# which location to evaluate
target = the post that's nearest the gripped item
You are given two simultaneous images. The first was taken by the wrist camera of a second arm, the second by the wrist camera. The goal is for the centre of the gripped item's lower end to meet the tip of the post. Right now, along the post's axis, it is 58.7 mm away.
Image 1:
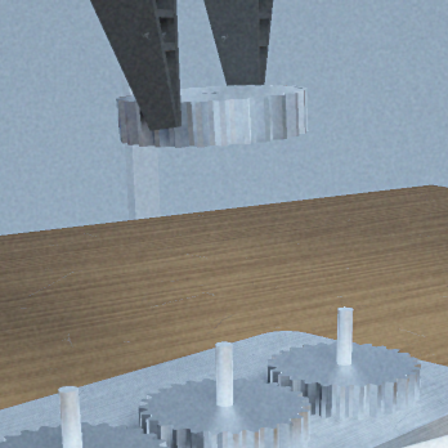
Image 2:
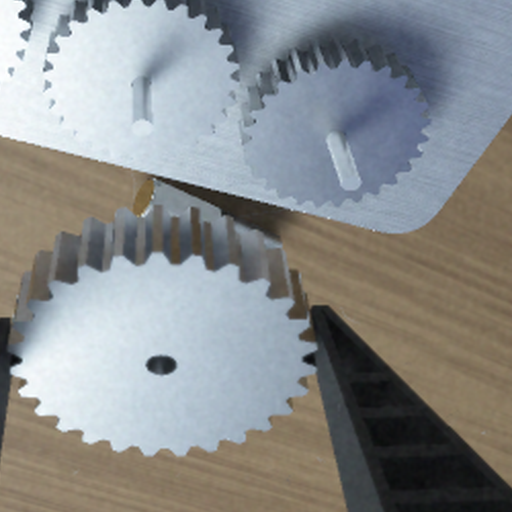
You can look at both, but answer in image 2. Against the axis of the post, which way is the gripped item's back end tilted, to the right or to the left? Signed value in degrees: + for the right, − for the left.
-2
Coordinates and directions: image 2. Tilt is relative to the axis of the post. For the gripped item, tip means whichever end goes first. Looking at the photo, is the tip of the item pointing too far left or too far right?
It's pointing too far right.
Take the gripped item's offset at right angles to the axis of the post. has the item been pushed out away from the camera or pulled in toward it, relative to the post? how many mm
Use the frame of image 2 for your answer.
pulled in toward the camera, 3.1 mm
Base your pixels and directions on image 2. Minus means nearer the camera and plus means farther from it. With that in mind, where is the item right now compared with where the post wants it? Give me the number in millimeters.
-3.1 mm
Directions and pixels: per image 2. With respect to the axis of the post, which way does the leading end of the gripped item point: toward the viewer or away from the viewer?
away
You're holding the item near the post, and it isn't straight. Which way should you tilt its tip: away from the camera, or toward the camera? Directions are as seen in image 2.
toward
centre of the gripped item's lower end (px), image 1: (214, 134)
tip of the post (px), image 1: (223, 344)
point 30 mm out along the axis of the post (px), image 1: (222, 241)
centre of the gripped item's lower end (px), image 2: (161, 314)
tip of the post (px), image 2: (142, 128)
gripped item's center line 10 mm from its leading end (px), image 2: (161, 360)
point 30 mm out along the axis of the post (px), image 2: (144, 214)
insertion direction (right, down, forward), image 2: [-0.01, -0.56, 0.83]
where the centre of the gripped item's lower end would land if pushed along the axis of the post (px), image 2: (153, 117)
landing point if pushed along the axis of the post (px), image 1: (218, 340)
